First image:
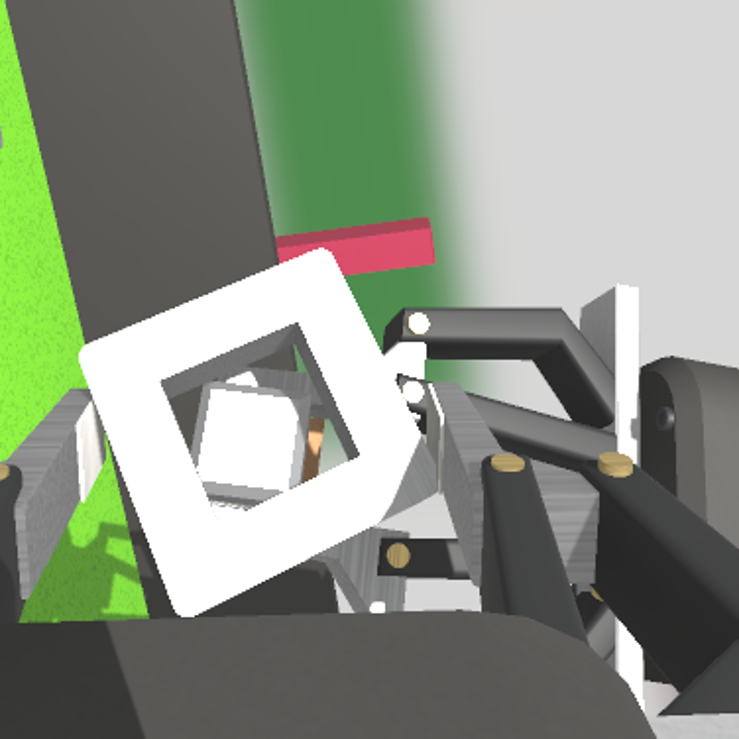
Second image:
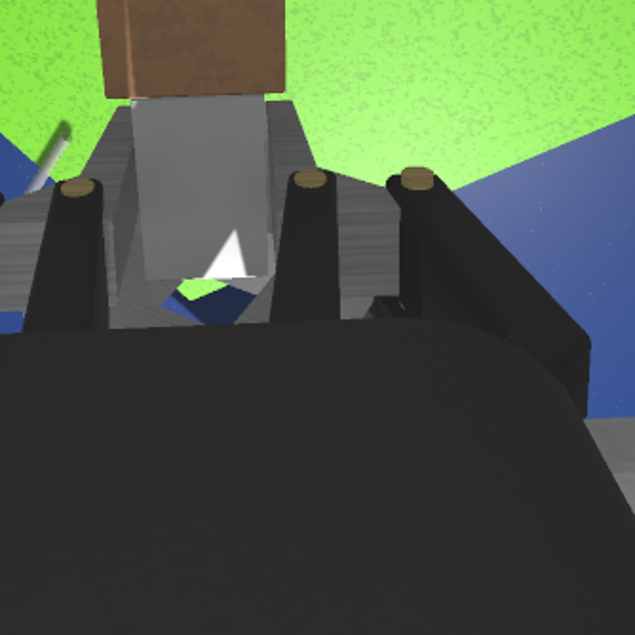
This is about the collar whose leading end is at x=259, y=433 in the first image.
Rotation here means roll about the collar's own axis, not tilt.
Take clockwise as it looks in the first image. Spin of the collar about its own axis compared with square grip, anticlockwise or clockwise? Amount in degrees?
Anticlockwise, 24°

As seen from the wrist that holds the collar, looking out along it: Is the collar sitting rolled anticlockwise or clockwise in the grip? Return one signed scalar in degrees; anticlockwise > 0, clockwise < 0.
24

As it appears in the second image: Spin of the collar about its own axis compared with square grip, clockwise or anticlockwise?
Clockwise
